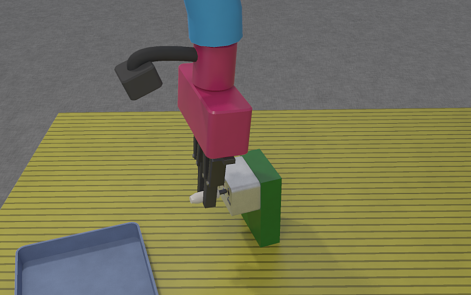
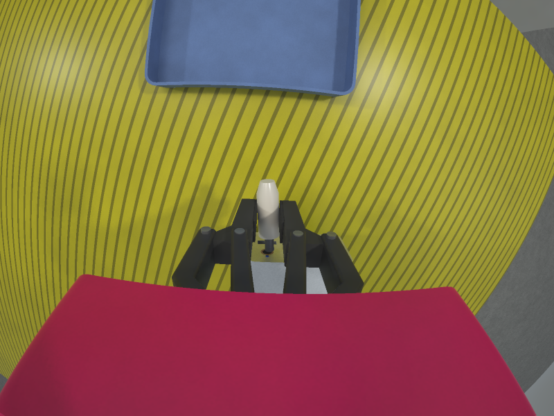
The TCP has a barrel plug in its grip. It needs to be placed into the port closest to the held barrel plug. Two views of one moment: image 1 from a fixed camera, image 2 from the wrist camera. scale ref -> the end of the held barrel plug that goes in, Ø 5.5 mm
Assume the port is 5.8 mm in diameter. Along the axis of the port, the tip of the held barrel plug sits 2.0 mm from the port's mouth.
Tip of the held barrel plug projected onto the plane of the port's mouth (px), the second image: (269, 253)
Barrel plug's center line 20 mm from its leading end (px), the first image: (210, 194)
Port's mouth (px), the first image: (228, 192)
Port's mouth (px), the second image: (267, 251)
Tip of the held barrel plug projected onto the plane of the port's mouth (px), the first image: (228, 190)
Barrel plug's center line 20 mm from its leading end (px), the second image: (268, 220)

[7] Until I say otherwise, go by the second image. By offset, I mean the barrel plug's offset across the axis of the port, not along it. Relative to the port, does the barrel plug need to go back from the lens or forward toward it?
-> Back from the lens, 2.2 mm.
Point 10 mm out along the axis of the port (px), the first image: (220, 194)

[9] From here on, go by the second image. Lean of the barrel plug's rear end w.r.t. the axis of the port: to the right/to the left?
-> Left
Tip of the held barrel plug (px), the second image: (269, 250)

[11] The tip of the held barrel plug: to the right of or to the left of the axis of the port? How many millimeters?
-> Right, 1.5 mm

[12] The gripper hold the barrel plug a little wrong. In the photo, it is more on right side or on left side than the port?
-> Right side
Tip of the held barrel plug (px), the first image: (226, 190)
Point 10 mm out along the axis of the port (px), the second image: (267, 237)
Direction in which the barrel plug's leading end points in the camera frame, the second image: [0.02, 0.94, 0.35]
